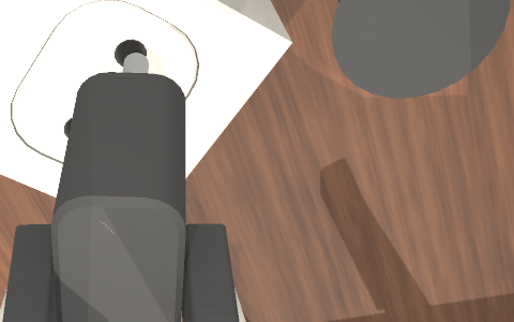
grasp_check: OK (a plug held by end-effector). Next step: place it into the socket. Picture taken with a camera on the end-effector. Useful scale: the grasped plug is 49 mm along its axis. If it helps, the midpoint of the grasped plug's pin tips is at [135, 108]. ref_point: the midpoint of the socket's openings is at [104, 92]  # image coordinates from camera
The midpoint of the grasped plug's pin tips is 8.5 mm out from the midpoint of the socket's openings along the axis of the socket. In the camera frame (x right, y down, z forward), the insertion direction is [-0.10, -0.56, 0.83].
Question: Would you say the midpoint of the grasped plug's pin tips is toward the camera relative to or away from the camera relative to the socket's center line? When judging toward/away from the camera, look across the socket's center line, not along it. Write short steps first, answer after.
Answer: Tip at [135, 108], socket at [104, 92]
Gap along the axis ≈ 8.5 mm
Pushed straight in, it lands at [131, 84]
Its miss has a component of 4.0 px toward the camera
Scale that way ≈ 4.52 px/mm
Offset = 4.0 / 4.52 = 0.9 mm
Final answer: Toward
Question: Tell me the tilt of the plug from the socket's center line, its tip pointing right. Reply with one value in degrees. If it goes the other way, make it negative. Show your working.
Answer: Tip at [135, 108]
30 mm back along its center line: [126, 215]
If it were straight, that would be at [154, 213]
The difference has a component of 28.4 px left
At about 6.57 px/mm, that's 28.4 / 6.57 = 4.3 mm
Its back end leans asin(4.3 / 30) = 8° that way, so its tip points right
Final answer: +8
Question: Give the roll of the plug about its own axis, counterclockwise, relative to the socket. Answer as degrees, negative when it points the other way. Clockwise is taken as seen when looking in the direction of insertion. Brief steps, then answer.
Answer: Across its tip, its midline runs from [124, 107] to [147, 108]
Matched to the socket, that would run from [126, 102] to [145, 113]
So it's rolled about 32° counterclockwise
Final answer: +32
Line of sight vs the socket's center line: 32°
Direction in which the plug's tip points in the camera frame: [0.05, -0.56, 0.82]
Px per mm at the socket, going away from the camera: 4.5
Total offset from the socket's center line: 5.5 mm
